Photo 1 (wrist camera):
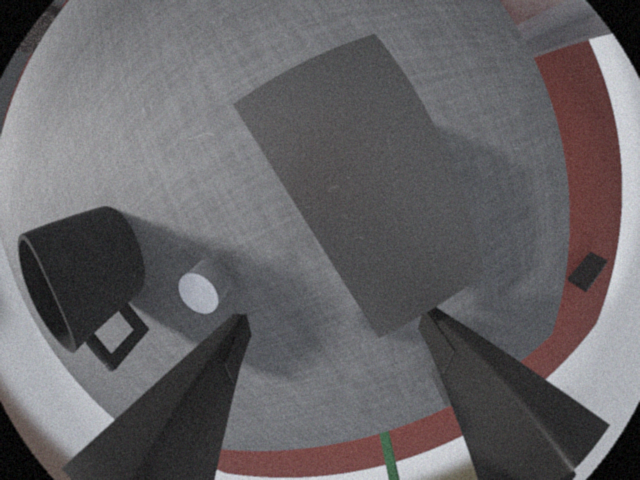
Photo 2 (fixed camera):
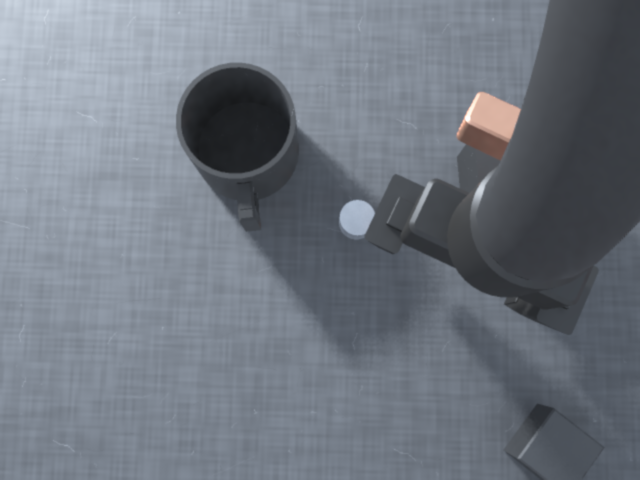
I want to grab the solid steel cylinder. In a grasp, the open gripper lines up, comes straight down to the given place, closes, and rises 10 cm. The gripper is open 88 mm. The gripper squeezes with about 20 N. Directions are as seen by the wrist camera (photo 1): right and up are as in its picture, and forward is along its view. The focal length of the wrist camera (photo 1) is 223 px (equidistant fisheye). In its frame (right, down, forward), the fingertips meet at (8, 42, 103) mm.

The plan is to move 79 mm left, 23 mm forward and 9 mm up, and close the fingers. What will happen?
It's held firmly, and lifts cleanly.
